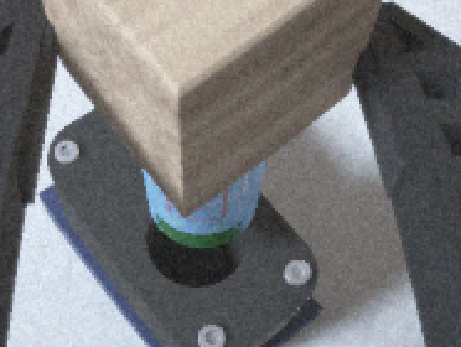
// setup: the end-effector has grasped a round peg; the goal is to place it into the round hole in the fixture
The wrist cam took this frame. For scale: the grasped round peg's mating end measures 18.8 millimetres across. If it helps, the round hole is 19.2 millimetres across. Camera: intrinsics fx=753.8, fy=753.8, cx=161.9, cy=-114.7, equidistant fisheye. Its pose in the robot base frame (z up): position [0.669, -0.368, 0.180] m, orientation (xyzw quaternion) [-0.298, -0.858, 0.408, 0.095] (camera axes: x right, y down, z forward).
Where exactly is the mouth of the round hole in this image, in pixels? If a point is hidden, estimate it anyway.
[196, 239]
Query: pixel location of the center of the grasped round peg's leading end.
[202, 201]
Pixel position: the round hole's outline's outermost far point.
[203, 194]
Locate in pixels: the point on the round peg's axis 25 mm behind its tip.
[203, 146]
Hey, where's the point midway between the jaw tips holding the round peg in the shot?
[202, 22]
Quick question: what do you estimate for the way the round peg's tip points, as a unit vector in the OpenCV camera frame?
[0.04, 0.68, 0.73]
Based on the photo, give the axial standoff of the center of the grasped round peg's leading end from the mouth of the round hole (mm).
14.0
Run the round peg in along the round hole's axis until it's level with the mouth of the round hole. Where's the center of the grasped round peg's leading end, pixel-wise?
[199, 224]
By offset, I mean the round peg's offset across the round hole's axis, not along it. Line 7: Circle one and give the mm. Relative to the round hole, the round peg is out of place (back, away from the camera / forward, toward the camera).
Back, away from the camera, 3.2 mm
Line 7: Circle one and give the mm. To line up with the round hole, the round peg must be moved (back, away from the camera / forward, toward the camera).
Forward, toward the camera, 3.2 mm
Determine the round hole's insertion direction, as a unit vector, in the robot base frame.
[0.00, -0.14, -0.99]
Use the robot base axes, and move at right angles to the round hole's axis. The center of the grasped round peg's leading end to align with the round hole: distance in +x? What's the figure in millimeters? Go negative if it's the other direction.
2.3
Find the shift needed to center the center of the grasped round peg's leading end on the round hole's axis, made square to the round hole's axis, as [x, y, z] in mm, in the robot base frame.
[2.3, 2.2, -0.3]
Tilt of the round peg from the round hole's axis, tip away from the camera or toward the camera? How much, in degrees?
0°
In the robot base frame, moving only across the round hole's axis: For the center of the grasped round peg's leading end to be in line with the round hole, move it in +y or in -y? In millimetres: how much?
2.2 mm +y
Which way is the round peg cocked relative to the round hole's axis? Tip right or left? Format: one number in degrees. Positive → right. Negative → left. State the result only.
2
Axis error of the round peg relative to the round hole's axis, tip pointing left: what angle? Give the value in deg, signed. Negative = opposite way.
-2
